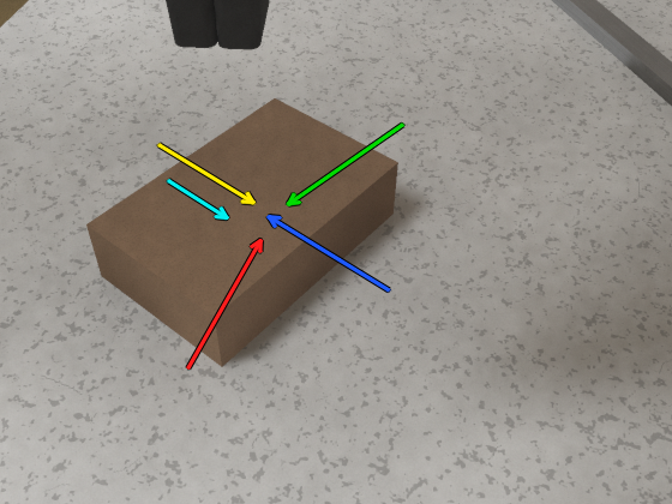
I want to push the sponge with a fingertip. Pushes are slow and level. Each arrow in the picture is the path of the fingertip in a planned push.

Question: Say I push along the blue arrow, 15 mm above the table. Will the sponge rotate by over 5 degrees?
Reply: Yes
